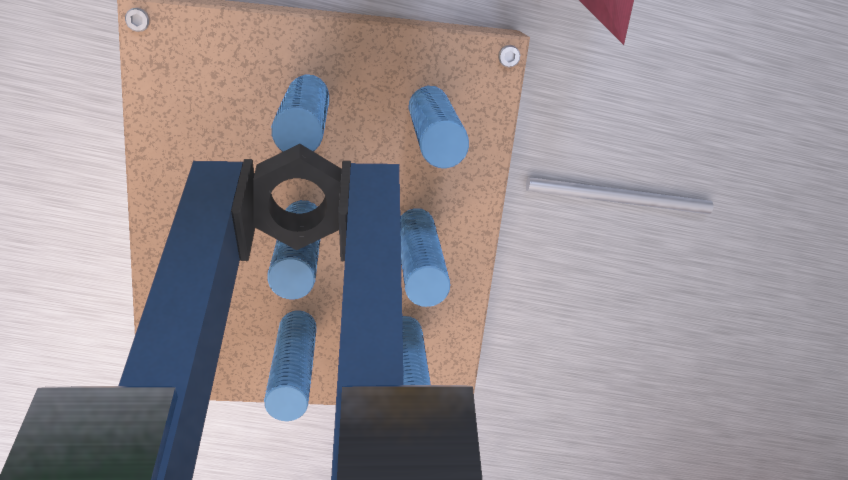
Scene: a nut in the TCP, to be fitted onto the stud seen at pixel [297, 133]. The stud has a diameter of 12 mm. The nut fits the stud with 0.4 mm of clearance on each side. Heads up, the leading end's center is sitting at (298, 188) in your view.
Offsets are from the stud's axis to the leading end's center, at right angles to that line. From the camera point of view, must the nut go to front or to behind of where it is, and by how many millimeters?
To front, 12.4 mm

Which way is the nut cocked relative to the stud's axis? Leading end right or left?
Left
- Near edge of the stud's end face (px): (303, 109)
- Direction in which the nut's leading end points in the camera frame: [-0.14, -0.43, 0.89]
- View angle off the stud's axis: 15 degrees

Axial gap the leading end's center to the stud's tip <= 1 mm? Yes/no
Yes
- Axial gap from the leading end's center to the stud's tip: 1.0 mm
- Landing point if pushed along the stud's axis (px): (299, 187)
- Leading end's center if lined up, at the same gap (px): (296, 134)
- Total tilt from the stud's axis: 4 degrees
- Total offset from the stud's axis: 12.9 mm
